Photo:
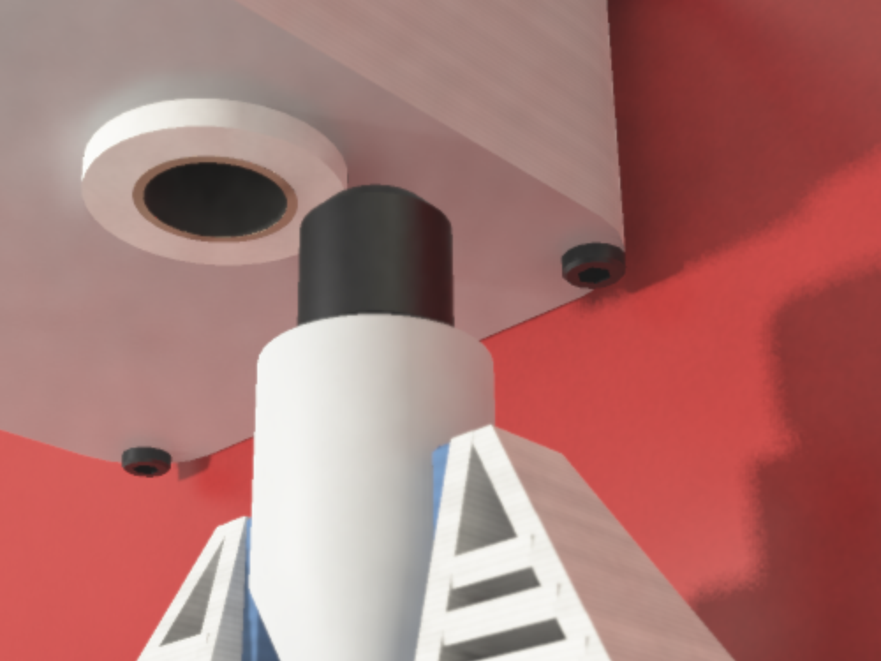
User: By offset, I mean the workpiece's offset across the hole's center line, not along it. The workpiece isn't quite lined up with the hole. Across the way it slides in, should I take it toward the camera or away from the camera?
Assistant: away
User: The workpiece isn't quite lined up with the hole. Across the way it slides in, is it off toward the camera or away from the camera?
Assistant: toward
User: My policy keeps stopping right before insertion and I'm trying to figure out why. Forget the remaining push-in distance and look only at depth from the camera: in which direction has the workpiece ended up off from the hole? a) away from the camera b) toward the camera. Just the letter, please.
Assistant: b
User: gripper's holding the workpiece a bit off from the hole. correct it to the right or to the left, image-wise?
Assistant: to the left
